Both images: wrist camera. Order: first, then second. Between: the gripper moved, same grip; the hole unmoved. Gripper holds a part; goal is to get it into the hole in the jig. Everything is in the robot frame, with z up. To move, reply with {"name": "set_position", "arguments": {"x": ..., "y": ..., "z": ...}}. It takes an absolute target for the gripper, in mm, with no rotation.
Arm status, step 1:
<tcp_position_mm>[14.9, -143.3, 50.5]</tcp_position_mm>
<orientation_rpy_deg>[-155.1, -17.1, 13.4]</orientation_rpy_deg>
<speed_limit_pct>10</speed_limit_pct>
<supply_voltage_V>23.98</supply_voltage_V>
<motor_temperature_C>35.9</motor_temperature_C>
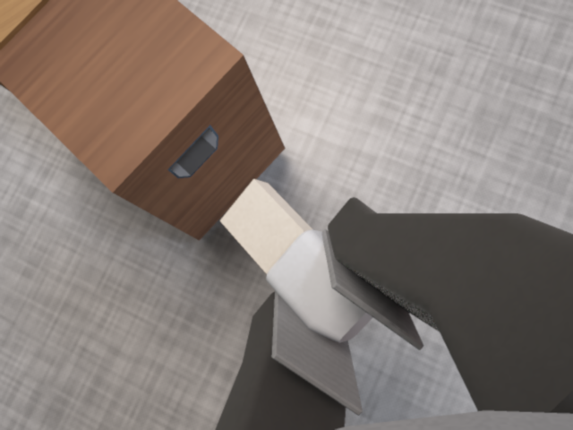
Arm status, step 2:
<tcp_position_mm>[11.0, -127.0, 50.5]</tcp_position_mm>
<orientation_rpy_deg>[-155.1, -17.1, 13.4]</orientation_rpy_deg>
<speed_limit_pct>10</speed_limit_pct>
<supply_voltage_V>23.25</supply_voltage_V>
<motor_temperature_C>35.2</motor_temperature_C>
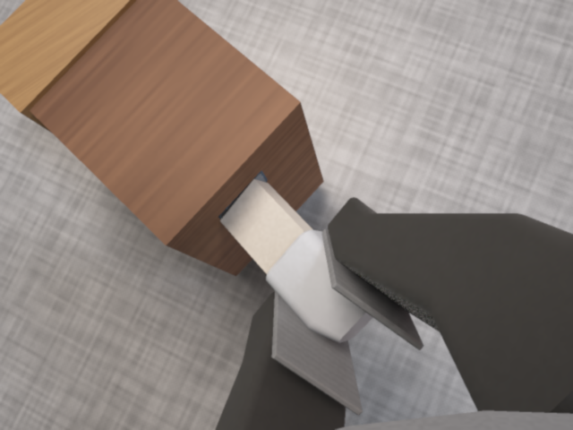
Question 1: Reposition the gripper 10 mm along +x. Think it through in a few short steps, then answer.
Now at [11.0, -127.0, 50.5]
Move by [10.0, 0.0, 0.0]
x: 11.0 + 10.0 = 21.0
y: -127.0 + 0.0 = -127.0
z: 50.5 + 0.0 = 50.5
So: {"name": "set_position", "arguments": {"x": 21.0, "y": -127.0, "z": 50.5}}
